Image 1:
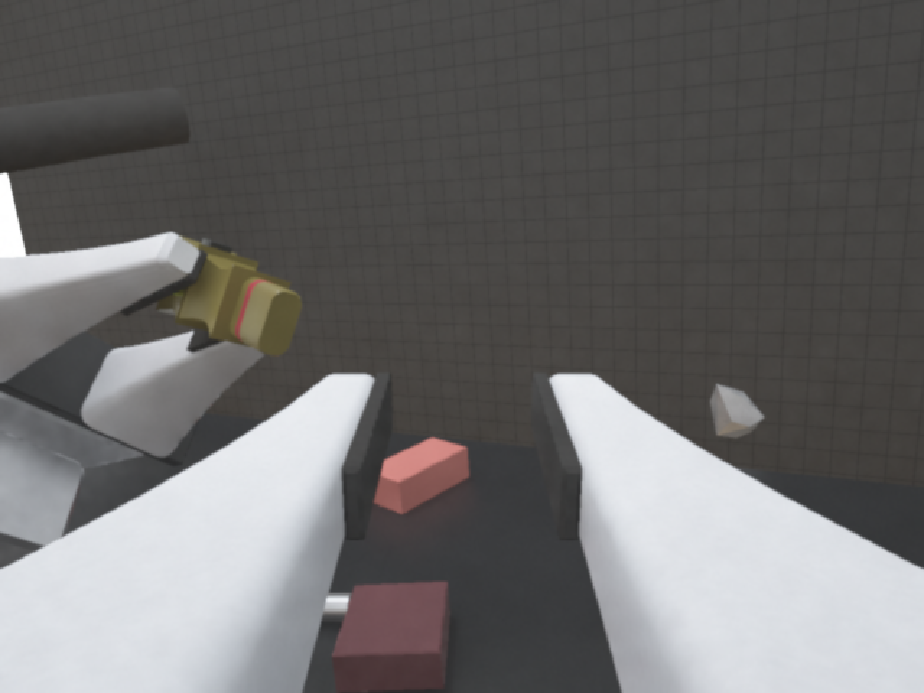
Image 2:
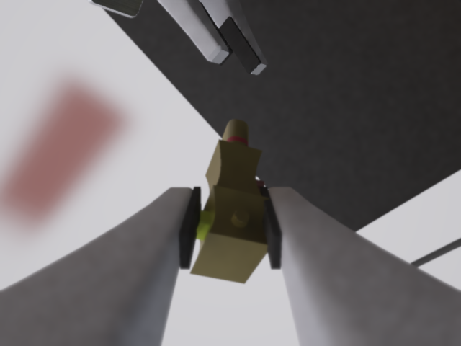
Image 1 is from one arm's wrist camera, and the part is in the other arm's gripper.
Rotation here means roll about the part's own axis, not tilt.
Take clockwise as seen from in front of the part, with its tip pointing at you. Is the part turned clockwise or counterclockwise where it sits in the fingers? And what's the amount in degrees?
counterclockwise, 17°
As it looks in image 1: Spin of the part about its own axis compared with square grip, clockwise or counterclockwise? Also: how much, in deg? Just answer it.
counterclockwise, 17°
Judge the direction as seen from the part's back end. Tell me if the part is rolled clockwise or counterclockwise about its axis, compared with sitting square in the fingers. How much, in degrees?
clockwise, 17°
